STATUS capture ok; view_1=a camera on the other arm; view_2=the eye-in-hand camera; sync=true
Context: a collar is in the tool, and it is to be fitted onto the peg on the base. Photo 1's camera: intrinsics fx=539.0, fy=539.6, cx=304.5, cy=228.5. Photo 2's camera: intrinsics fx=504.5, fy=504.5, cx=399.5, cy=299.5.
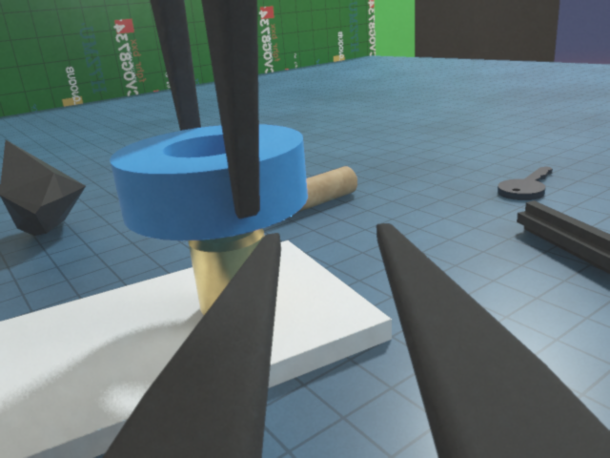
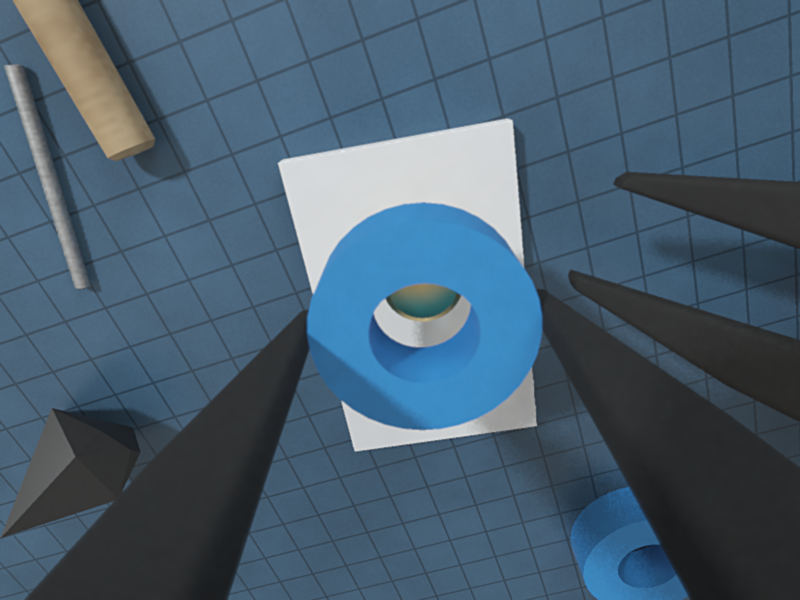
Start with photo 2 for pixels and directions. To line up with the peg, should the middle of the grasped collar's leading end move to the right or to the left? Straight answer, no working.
Right
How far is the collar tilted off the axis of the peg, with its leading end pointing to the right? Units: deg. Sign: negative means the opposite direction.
0
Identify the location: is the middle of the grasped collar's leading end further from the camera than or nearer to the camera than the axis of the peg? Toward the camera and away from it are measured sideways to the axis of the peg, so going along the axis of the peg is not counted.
Further
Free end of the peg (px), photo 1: (225, 230)
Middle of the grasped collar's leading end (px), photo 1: (217, 203)
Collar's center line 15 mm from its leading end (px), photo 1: (210, 155)
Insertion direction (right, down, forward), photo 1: [0.08, 0.92, 0.39]
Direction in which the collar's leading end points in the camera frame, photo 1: [0.08, 0.92, 0.38]
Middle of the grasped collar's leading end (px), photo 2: (421, 303)
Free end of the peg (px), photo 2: (423, 287)
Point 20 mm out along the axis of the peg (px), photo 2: (426, 319)
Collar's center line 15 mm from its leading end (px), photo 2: (423, 329)
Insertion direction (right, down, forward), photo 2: [0.00, -0.41, 0.91]
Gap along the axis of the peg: 0.0086 m
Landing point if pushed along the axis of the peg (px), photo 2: (420, 291)
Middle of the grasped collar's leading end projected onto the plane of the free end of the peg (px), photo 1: (221, 229)
